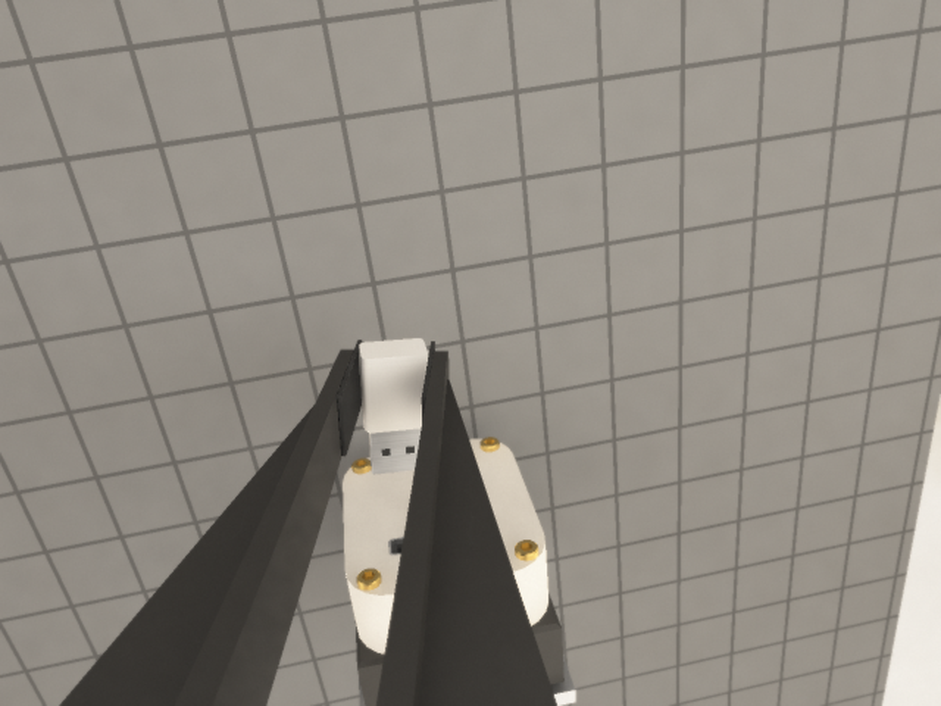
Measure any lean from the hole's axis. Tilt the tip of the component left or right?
Right

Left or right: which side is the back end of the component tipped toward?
Right

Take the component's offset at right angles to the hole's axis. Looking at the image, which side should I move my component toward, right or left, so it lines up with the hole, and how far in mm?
Right, 1.6 mm

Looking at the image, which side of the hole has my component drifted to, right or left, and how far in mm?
Left, 1.6 mm

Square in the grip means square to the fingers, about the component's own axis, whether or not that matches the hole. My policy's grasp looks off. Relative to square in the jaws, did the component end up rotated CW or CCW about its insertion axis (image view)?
CCW

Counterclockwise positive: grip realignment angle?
-13°

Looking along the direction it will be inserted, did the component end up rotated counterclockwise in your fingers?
Yes
